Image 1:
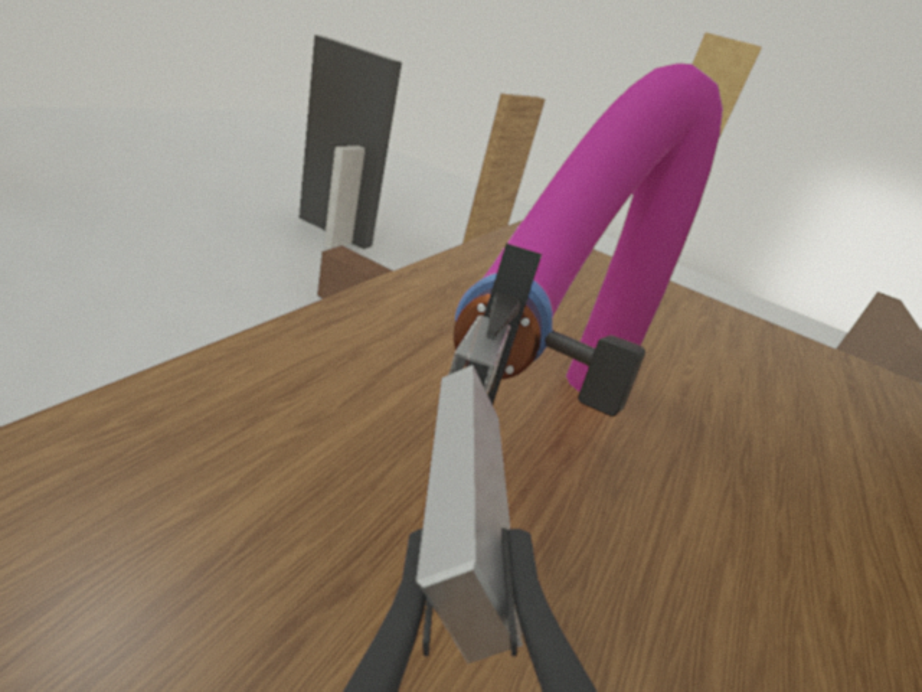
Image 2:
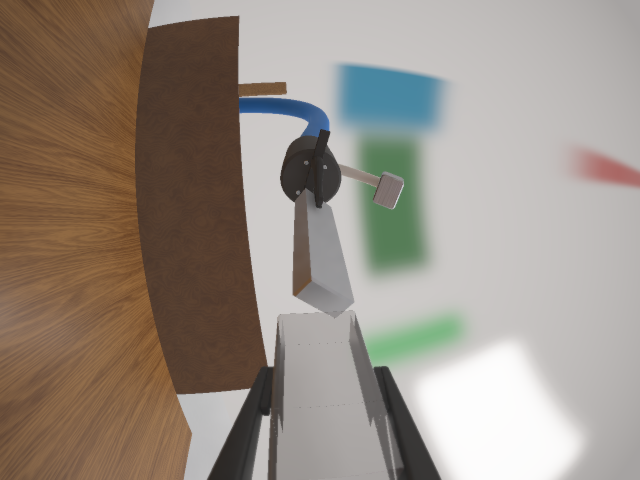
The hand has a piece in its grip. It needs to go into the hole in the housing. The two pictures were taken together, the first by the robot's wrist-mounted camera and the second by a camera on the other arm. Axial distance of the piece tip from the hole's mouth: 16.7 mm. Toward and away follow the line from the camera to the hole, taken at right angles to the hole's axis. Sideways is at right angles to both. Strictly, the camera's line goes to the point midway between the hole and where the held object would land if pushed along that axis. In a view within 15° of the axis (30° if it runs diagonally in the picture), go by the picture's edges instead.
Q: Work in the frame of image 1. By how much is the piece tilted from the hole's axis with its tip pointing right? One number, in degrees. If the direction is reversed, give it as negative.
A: -10
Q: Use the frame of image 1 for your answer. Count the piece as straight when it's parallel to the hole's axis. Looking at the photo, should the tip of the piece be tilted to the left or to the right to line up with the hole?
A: To the right.
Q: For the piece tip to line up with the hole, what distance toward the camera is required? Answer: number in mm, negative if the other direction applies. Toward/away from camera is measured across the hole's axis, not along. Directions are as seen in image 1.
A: -5.2
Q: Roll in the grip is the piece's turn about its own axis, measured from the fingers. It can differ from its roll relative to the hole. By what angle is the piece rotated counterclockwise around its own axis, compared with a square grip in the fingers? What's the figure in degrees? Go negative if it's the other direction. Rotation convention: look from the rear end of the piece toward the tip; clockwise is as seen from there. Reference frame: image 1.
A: 24
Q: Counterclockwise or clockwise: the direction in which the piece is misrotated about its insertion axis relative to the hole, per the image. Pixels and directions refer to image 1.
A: counterclockwise
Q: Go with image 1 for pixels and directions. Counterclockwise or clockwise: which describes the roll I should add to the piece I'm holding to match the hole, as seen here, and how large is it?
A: Clockwise, 40°.
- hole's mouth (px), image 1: [465, 389]
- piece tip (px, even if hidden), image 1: [470, 397]
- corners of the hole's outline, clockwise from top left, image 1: [457, 356], [489, 367], [473, 420], [442, 410]
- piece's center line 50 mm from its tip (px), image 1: [470, 459]
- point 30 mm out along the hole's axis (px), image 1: [452, 416]
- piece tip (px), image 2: [324, 300]
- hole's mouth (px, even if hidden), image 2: [317, 330]
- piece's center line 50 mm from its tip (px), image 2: [318, 245]
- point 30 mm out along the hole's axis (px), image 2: [313, 294]
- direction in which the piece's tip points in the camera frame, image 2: [0.07, 0.51, -0.86]
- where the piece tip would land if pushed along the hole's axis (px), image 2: [327, 321]
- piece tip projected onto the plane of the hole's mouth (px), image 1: [476, 383]
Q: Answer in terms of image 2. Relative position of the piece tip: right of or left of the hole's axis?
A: right
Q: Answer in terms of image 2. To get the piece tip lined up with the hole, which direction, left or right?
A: left
